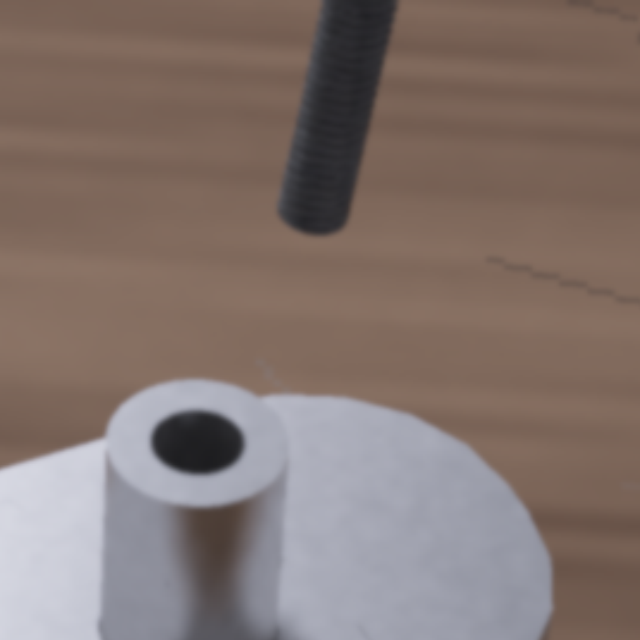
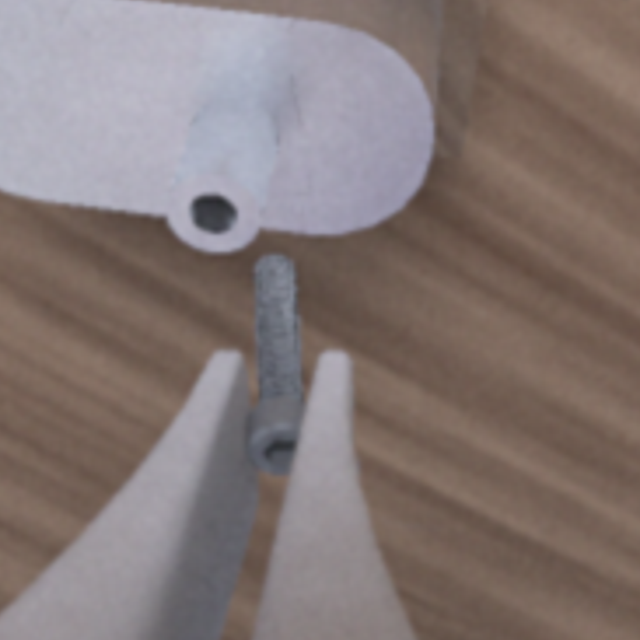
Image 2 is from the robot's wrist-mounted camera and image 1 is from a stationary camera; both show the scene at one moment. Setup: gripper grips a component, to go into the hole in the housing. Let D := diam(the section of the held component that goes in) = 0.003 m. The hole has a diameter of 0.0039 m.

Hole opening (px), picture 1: (197,442)
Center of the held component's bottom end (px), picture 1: (311,215)
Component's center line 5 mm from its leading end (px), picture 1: (334,114)
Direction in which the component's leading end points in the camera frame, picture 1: [-0.15, 0.74, 0.65]
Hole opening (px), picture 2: (213,213)
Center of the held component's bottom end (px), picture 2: (274,269)
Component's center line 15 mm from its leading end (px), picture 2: (282,417)
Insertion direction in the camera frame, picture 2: [-0.01, -0.60, 0.80]
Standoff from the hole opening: 8 mm
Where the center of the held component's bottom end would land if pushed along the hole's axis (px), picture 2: (288,200)
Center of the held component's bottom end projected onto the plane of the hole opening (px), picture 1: (301,370)
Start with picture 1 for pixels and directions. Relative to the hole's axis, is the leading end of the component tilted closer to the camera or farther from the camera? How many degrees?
Closer, 5°
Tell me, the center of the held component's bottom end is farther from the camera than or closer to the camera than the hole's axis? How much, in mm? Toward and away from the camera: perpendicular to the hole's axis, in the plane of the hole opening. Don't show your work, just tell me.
Farther, 5 mm
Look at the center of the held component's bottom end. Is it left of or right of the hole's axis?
Right
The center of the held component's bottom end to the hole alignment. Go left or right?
Left
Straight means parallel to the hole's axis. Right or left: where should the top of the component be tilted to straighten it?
left
